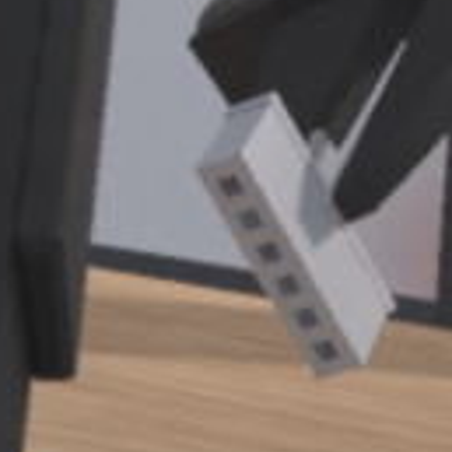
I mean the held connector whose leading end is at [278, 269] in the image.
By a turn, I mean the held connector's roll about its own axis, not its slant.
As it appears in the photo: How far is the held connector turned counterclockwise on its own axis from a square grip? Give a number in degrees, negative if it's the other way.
-5
